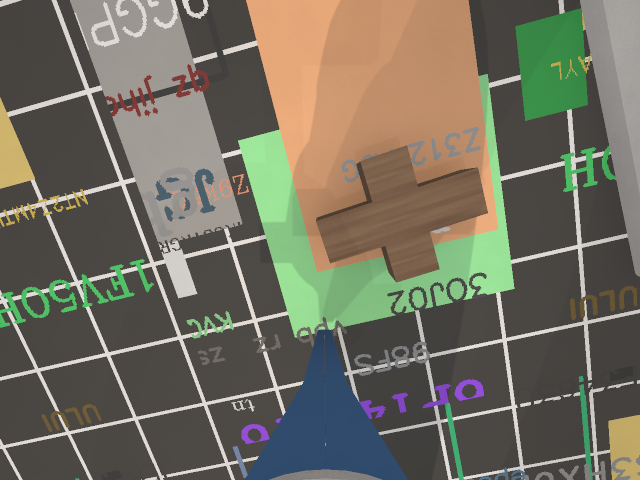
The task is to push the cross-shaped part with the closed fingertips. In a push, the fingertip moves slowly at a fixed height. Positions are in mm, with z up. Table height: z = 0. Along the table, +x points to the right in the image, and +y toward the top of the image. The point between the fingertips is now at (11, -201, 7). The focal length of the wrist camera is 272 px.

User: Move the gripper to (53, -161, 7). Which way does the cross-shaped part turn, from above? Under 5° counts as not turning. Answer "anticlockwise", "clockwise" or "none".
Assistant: anticlockwise
